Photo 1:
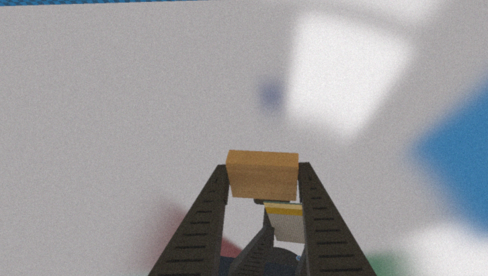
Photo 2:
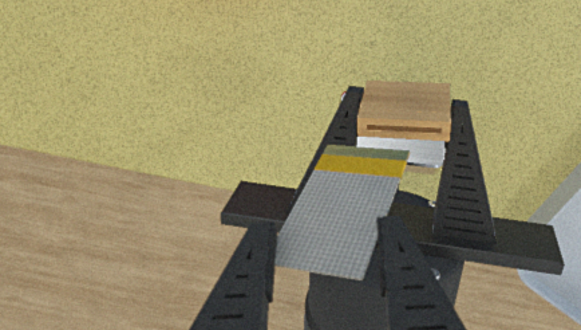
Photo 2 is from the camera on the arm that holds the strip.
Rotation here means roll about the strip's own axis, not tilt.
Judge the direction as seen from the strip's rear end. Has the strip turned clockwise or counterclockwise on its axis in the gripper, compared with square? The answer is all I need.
Counterclockwise
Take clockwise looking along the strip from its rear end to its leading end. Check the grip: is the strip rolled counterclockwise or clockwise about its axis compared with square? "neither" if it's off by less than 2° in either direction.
Counterclockwise
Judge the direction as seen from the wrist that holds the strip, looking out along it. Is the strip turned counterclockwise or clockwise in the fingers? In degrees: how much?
Counterclockwise, 10°
